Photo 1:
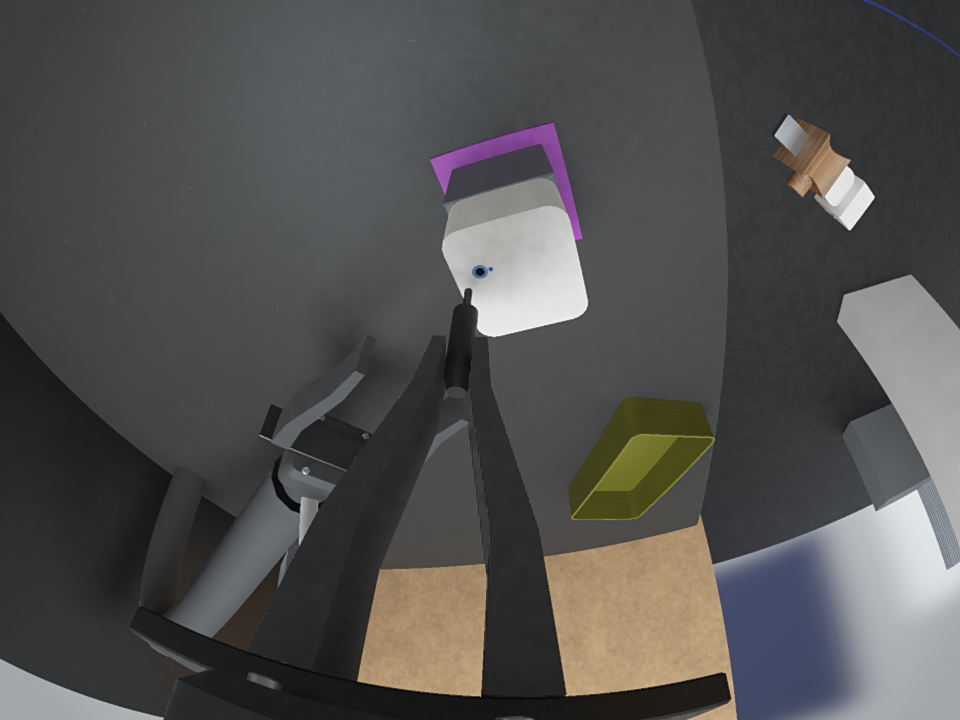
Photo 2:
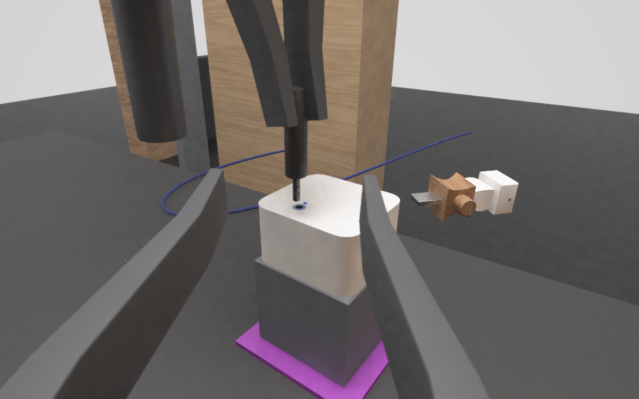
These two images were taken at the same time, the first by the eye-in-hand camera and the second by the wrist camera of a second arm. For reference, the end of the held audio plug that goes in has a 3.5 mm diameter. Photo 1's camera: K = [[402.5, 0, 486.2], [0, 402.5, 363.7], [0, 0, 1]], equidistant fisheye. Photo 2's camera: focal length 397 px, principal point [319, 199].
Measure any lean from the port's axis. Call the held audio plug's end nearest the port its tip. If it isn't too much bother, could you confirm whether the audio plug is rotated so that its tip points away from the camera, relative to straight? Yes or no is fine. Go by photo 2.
Yes
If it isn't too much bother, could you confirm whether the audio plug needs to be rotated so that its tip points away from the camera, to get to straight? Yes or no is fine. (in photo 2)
No
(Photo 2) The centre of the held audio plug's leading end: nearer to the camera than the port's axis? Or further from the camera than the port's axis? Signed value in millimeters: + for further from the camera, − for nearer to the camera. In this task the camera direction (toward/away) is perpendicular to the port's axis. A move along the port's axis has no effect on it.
-6.6
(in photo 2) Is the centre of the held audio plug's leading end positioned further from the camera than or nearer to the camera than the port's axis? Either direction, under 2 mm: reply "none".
nearer
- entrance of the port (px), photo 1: [480, 271]
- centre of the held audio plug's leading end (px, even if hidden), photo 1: [468, 290]
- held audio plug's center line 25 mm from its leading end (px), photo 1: [463, 332]
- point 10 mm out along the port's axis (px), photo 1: [479, 285]
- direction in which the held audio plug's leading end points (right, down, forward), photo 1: [0.05, -0.77, 0.64]
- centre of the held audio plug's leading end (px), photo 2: [296, 200]
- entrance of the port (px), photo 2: [299, 207]
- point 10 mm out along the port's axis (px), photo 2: [299, 188]
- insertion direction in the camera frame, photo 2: [-0.01, 0.90, 0.44]
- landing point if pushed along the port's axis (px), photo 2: [296, 213]
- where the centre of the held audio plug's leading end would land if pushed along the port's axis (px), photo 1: [469, 281]
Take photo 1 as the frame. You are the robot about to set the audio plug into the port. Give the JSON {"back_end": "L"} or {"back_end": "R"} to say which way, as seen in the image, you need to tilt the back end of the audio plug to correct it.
{"back_end": "R"}
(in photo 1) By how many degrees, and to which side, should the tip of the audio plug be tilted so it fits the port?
2° to the left
